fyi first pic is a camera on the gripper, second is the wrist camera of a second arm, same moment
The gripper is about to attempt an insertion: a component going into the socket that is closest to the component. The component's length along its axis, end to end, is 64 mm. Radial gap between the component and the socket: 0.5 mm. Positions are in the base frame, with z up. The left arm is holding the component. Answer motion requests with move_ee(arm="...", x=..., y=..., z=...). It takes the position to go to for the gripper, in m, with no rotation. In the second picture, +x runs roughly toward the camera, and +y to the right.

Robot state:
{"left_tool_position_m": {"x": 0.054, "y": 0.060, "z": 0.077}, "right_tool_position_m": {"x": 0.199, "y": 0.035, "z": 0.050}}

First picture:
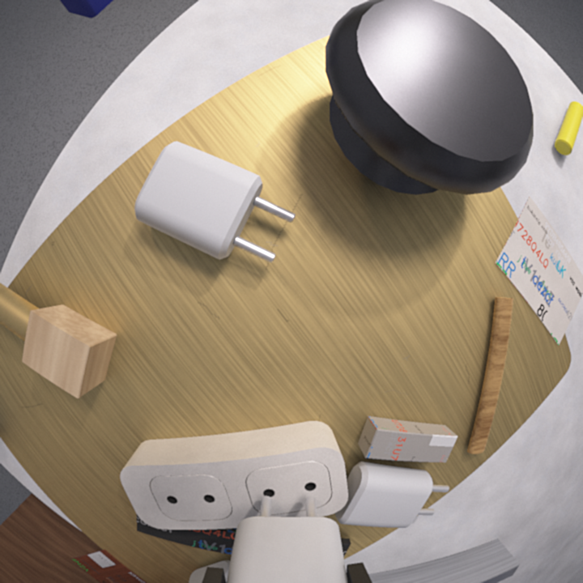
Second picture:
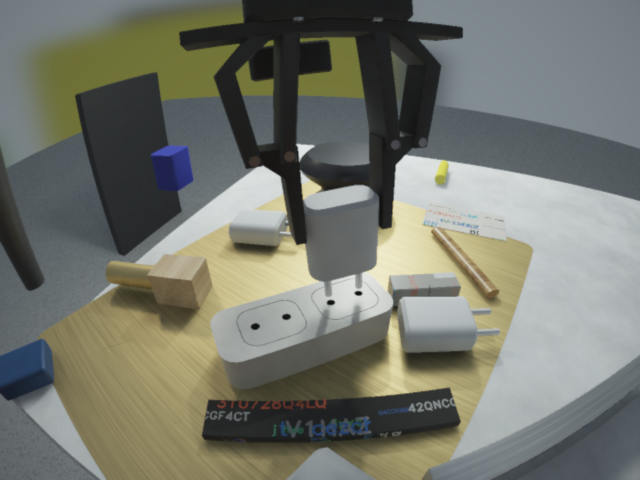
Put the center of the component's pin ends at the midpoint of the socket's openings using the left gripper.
move_ee(arm="left", x=0.053, y=0.061, z=0.071)
